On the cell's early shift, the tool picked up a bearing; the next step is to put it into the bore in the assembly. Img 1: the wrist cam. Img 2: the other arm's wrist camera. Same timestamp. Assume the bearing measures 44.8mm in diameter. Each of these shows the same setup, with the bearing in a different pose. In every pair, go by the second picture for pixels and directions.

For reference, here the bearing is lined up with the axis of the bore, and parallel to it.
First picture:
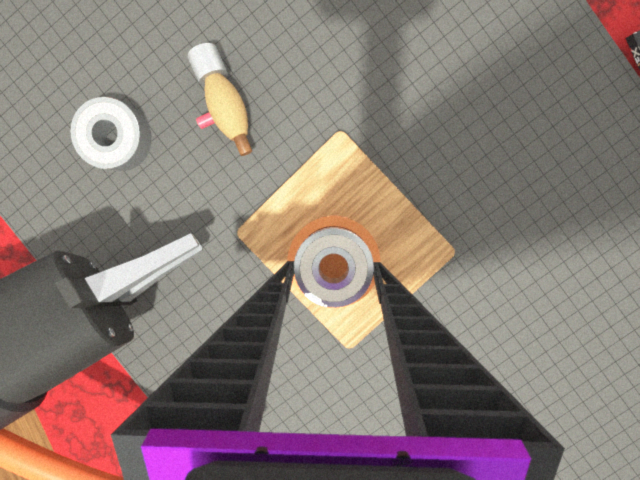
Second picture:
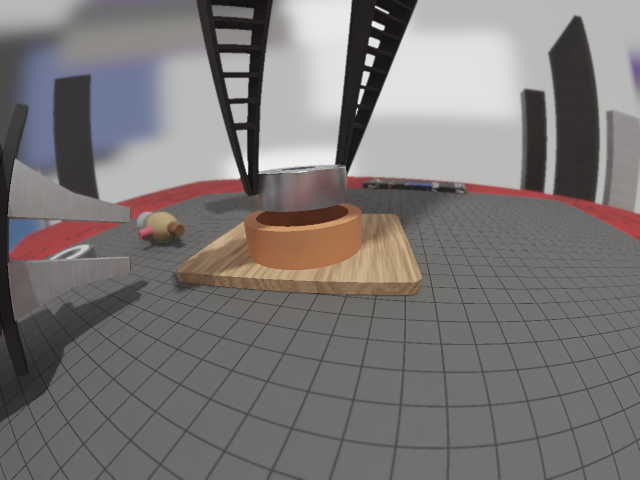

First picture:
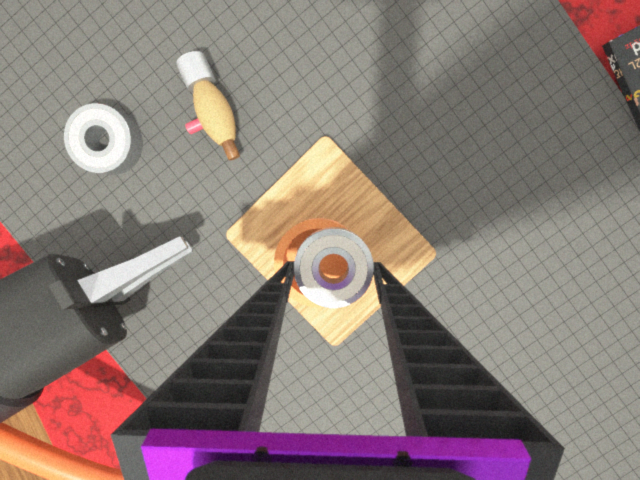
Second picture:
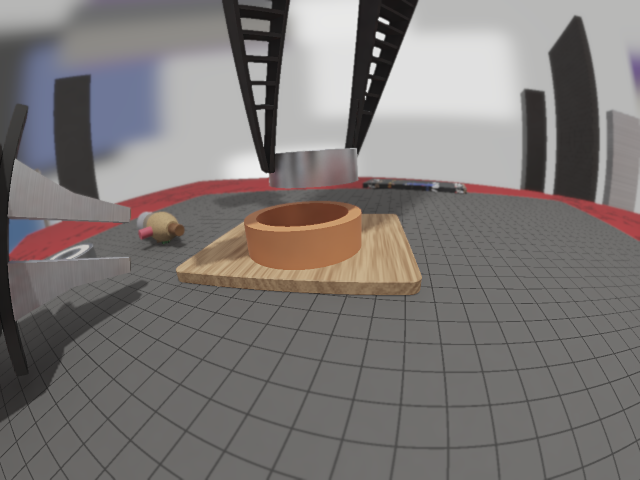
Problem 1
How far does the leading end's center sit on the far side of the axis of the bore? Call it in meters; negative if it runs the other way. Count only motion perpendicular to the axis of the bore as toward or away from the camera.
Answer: 0.0073
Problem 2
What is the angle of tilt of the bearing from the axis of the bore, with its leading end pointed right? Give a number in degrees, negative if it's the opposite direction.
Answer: 0
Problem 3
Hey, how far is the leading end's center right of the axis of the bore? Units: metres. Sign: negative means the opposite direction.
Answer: 0.0070
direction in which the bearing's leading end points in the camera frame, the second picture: [0.06, 0.94, 0.34]

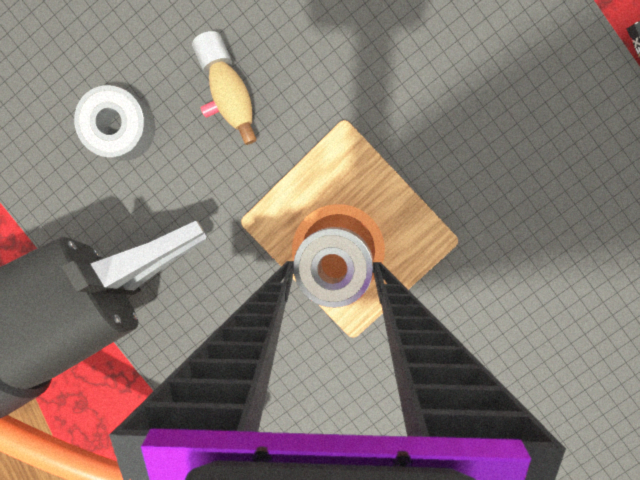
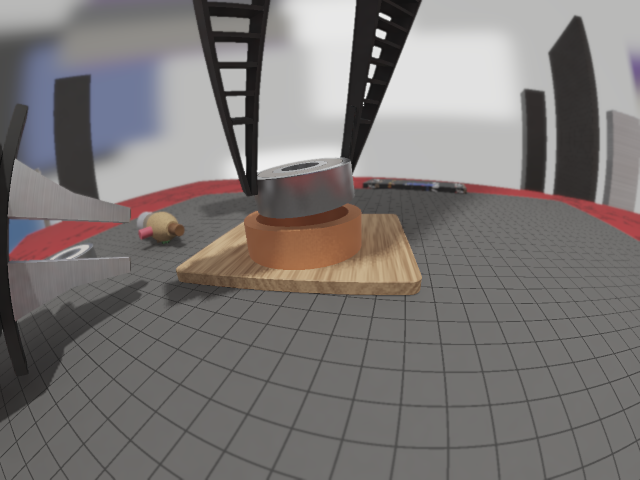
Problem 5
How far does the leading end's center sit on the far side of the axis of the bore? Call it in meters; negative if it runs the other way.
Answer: -0.0069
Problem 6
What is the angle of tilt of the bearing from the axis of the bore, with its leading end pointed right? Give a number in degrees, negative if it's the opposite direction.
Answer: 5
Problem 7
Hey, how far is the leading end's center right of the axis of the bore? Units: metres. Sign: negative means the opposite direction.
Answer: 0.0022
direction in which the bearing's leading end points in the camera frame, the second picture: [0.15, 0.89, 0.42]
